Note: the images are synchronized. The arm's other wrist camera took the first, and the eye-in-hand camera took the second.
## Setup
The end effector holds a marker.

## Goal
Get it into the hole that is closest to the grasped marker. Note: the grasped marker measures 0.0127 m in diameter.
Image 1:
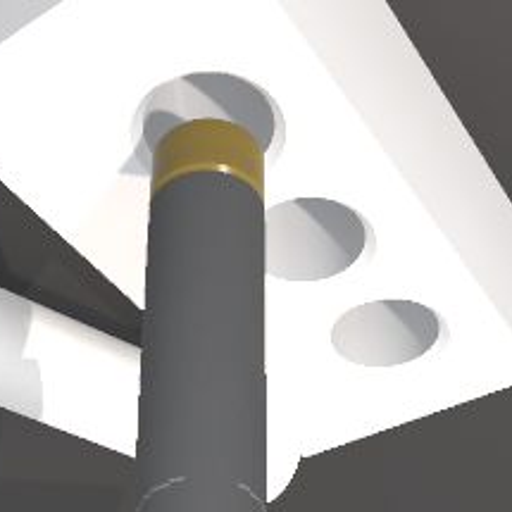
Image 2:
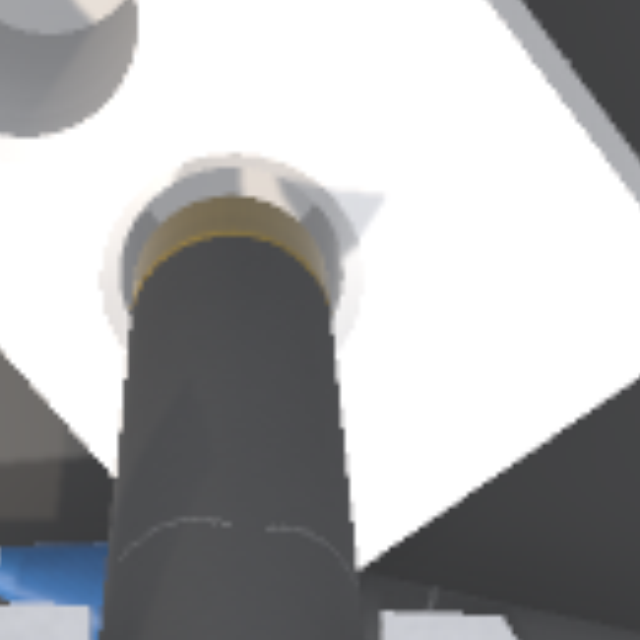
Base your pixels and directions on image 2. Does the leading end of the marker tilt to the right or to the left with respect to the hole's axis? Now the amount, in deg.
0°
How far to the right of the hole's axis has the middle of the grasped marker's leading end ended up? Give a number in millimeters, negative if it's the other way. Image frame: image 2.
-0.1
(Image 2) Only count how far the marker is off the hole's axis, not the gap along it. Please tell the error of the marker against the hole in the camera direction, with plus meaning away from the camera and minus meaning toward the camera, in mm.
-0.8 mm
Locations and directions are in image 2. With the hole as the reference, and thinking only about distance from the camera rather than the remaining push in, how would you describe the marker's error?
Closer to the camera than the target
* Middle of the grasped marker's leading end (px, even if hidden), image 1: (208, 157)
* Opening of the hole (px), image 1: (208, 136)
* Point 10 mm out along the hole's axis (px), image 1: (206, 200)
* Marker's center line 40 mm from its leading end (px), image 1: (201, 452)
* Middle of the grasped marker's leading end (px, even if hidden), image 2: (230, 283)
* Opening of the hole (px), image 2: (231, 282)
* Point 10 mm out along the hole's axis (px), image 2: (232, 337)
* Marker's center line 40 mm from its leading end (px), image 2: (231, 557)
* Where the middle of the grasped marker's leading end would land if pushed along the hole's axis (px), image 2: (230, 270)
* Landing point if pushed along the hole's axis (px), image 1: (208, 142)
